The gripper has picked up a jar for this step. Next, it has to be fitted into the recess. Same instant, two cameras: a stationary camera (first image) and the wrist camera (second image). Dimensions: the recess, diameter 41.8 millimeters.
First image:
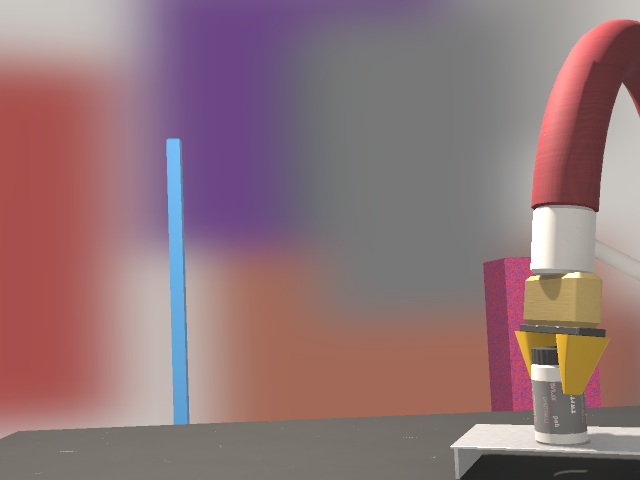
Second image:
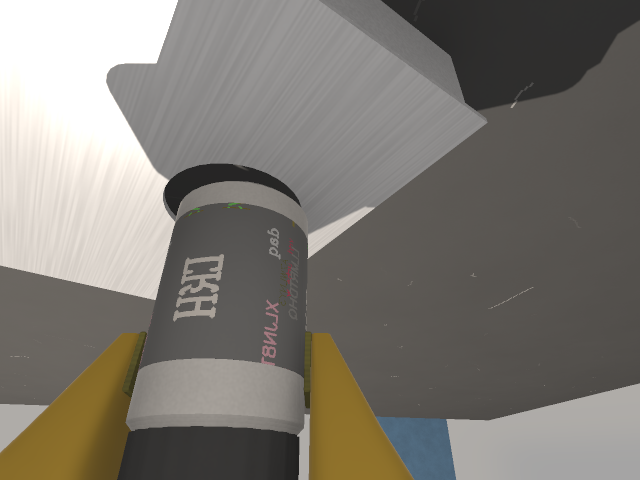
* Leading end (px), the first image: [561, 441]
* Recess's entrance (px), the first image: [564, 440]
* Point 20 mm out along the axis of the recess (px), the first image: [562, 415]
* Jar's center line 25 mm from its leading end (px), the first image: [559, 409]
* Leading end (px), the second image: [245, 218]
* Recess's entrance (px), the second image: [234, 211]
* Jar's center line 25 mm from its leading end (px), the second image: [236, 290]
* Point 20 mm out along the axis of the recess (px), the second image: [225, 268]
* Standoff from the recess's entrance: 0.1 mm
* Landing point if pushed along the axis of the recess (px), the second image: [245, 218]
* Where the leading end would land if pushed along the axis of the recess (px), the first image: [561, 441]

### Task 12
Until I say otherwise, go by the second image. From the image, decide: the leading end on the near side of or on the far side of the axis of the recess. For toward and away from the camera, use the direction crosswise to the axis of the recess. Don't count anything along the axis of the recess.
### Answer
Far side

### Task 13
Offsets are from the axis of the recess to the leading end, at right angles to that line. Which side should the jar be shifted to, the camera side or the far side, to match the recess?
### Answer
The camera side, 3.0 mm.
